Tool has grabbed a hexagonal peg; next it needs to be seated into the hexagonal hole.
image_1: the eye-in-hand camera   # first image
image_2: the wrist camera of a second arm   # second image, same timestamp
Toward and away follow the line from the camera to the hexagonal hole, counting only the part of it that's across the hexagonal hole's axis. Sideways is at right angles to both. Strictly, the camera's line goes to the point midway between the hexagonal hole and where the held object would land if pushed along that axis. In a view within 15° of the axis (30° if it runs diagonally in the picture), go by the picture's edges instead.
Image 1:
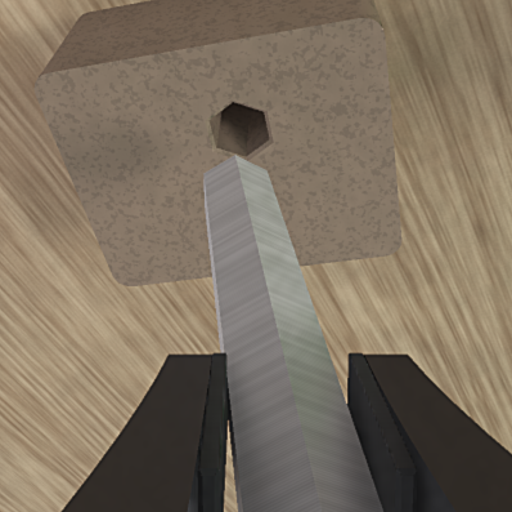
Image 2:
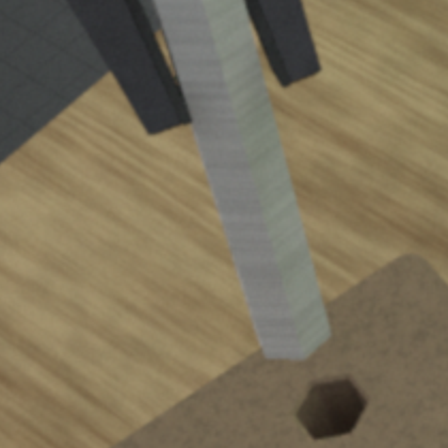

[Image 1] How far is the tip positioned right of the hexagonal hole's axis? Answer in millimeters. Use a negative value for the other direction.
0
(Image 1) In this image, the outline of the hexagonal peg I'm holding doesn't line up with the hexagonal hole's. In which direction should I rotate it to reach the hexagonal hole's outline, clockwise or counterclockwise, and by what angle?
Counterclockwise, 11°.
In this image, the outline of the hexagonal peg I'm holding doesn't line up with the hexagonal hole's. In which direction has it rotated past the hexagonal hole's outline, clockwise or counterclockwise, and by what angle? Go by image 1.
Clockwise, 11°.
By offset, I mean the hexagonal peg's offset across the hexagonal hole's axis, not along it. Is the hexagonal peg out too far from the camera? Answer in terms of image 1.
No
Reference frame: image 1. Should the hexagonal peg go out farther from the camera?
Yes
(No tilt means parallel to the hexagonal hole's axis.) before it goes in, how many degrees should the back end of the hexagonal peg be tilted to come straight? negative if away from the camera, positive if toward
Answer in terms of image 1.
-11°
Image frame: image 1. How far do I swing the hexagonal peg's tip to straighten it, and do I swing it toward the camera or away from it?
11°, toward the camera
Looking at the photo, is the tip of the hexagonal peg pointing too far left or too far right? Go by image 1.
It's pointing too far left.
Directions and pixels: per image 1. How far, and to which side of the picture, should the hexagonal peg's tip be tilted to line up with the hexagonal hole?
7° to the right
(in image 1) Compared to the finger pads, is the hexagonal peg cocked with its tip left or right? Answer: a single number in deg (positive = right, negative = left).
-6
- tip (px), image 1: (235,188)
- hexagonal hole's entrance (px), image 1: (239,131)
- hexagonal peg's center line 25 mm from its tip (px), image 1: (247,241)
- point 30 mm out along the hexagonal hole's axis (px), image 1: (232,196)
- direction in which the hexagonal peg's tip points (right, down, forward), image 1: [-0.10, -0.43, 0.90]
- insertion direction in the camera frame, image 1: [0.05, -0.59, 0.81]
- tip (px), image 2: (293,334)
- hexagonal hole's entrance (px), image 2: (330,407)
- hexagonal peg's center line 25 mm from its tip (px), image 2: (270,252)
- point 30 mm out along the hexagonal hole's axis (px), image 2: (294,344)
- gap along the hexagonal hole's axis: 30 mm
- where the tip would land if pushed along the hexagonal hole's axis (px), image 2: (329,397)
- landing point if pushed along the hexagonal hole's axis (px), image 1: (242,123)
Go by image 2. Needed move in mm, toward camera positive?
2 mm
